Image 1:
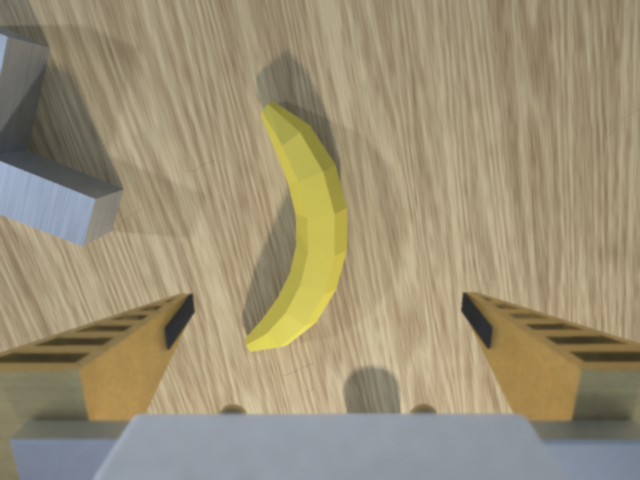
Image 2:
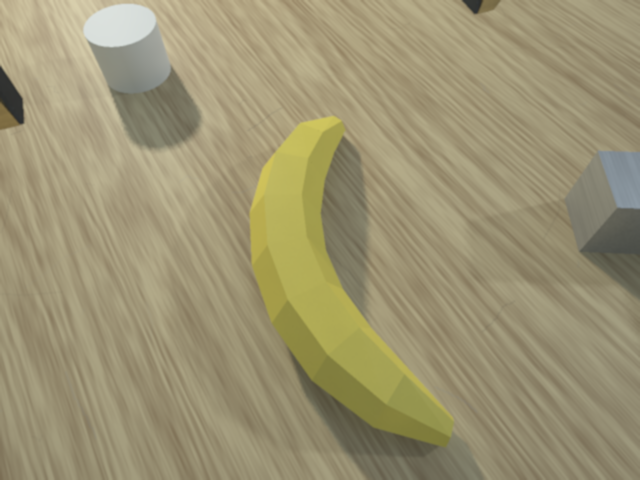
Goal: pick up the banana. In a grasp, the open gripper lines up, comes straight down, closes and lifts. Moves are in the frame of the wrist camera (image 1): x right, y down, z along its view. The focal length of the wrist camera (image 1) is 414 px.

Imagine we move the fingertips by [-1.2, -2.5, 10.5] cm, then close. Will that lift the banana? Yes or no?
Yes

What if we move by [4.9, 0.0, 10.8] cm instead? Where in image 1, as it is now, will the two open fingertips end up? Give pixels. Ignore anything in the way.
[328, 275] and [480, 275]

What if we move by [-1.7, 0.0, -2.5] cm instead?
[108, 316] and [430, 314]

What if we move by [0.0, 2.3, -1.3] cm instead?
[181, 383] and [476, 382]

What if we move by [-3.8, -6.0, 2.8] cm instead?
[122, 148] and [345, 146]

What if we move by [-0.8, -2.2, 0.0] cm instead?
[170, 240] and [437, 238]

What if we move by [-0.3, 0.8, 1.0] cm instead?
[193, 320] and [443, 319]

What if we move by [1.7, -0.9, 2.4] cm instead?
[253, 271] and [482, 270]

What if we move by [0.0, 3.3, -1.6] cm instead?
[178, 418] and [479, 418]
